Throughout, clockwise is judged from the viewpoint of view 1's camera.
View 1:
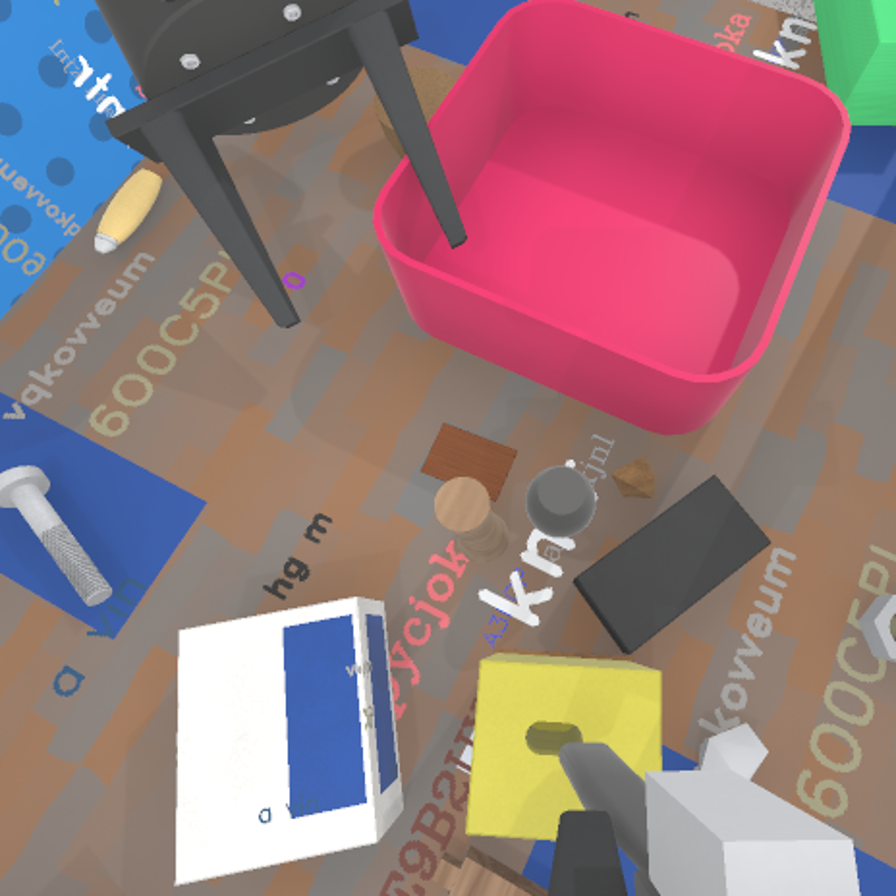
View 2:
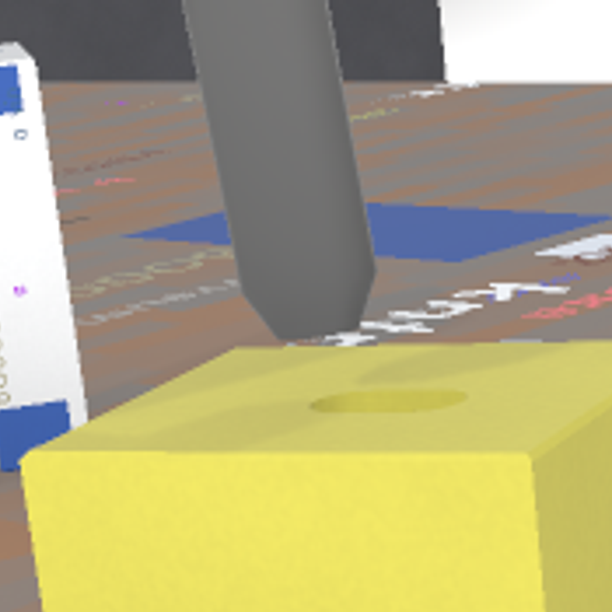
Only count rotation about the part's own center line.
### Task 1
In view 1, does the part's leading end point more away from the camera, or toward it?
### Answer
Away
